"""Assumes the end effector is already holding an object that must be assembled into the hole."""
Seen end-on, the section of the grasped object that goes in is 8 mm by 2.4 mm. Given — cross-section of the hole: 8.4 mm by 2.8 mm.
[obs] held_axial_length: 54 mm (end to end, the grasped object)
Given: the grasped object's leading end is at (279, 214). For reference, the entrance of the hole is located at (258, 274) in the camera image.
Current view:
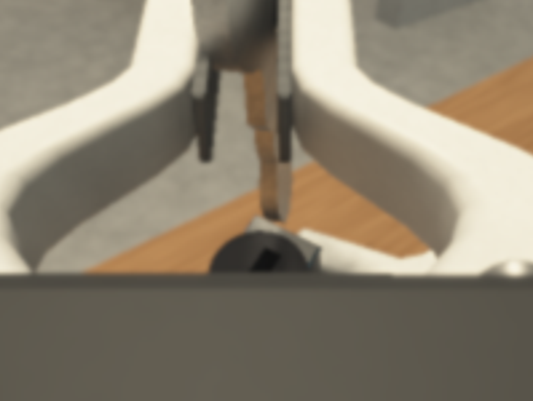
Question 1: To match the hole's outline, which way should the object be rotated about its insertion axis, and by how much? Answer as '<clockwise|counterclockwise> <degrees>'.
clockwise 16
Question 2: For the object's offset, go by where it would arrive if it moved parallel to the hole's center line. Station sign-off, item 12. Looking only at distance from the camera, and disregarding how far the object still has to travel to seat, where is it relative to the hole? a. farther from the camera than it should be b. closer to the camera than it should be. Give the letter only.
a
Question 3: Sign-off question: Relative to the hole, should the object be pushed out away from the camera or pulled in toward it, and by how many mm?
In toward the camera, 5.4 mm
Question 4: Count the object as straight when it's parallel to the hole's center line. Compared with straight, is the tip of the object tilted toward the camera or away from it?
The tip is tilted 2° toward the camera.
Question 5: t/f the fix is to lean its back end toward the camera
true
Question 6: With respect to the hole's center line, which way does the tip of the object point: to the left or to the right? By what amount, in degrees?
Right, 4 degrees
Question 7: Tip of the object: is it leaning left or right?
Right.
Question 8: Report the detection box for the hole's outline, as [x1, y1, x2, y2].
[233, 246, 282, 303]
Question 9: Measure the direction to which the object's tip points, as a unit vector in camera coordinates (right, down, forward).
[0.08, 0.80, 0.59]
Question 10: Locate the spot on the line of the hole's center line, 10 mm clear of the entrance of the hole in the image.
(256, 231)
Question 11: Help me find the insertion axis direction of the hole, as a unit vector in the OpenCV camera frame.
[0.00, 0.78, 0.62]
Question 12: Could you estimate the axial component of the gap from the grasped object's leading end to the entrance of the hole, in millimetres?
5.8 mm
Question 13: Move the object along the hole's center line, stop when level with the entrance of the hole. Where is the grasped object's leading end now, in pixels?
(279, 239)
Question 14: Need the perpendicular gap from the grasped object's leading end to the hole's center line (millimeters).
6.2 mm
